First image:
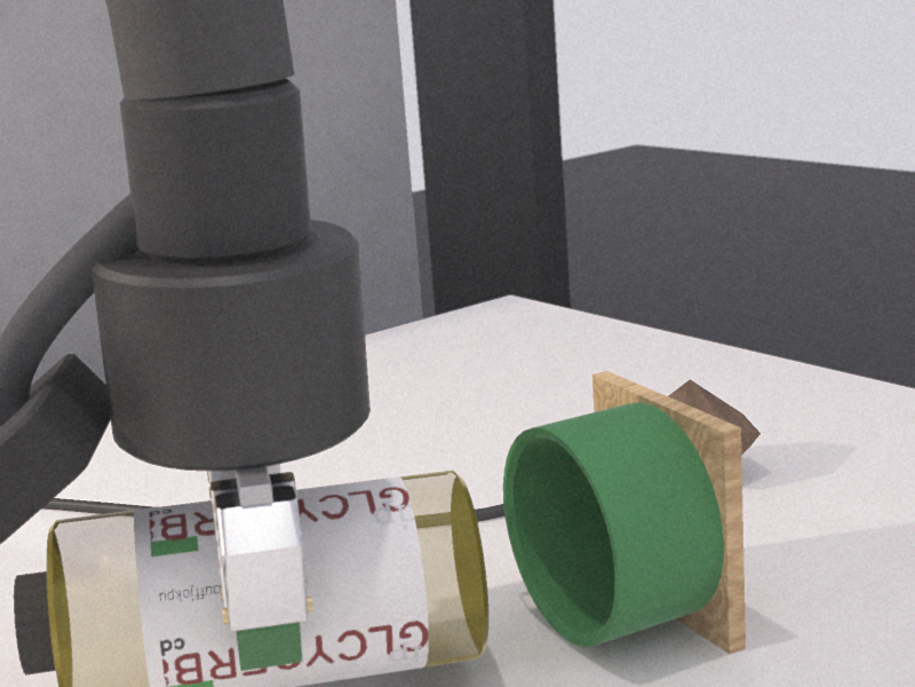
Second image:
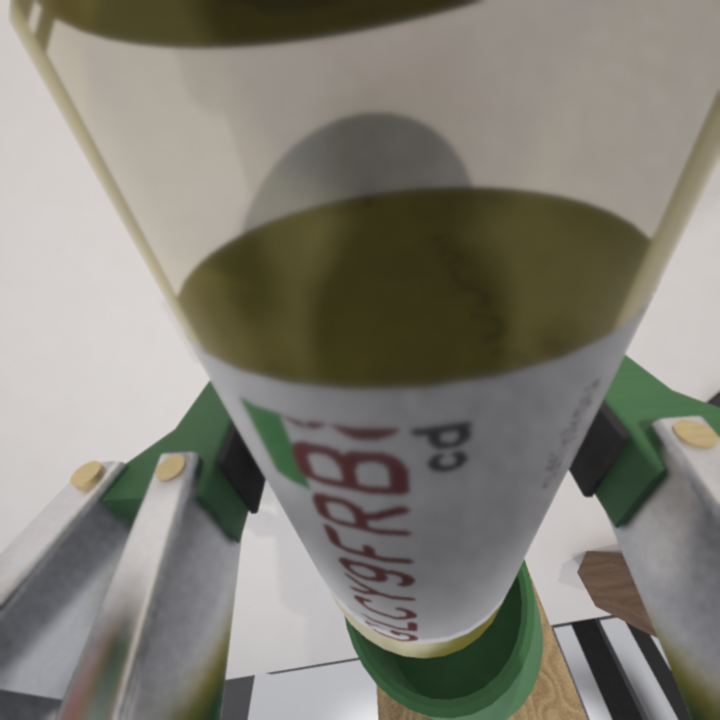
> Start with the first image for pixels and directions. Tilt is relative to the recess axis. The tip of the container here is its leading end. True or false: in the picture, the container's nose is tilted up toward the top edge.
False

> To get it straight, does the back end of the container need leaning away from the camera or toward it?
Toward the camera

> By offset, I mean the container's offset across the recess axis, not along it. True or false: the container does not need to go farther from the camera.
True

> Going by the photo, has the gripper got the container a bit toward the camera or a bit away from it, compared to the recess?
A bit away from the camera, 3.4 mm.

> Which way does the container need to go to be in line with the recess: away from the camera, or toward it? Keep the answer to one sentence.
It needs to go toward the camera.
